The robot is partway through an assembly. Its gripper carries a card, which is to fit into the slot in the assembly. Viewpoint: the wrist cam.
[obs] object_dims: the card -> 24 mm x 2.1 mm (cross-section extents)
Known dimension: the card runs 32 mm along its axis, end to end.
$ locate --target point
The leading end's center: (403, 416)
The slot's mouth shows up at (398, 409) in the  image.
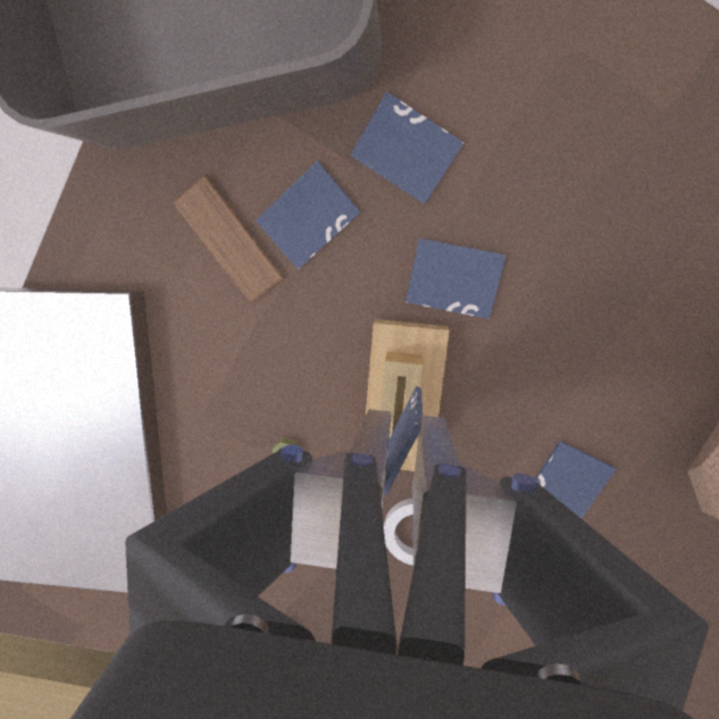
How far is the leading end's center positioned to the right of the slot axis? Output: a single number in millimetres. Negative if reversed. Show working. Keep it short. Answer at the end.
Leading end at (403, 416), slot at (398, 409)
Gap along the axis ≈ 6.1 mm
Pushed straight in, it lands at (404, 410)
Its miss has a component of 5.4 px to the right
Scale that way ≈ 2.82 px/mm
Offset = 5.4 / 2.82 = 1.9 mm
Final answer: +1.9
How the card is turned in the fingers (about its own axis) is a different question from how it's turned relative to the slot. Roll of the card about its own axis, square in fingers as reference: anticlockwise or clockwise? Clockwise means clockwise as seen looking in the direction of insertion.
clockwise
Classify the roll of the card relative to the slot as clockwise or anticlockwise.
clockwise
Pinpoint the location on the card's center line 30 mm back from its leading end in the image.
(401, 456)
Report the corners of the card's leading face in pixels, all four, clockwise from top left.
(415, 385), (421, 387), (392, 446), (386, 444)
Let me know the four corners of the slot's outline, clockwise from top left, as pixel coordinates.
(397, 376), (406, 377), (399, 442), (391, 441)
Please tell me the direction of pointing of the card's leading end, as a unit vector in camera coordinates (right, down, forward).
[0.12, -0.24, 0.96]
